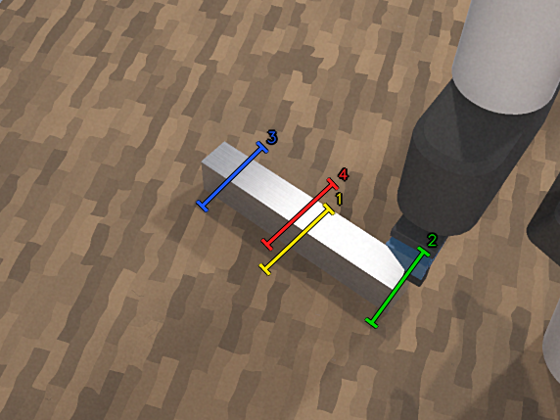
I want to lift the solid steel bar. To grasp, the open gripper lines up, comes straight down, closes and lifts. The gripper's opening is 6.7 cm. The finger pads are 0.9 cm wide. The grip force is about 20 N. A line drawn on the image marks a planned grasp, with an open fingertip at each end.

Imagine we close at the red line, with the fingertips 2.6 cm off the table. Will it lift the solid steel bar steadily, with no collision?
Yes.
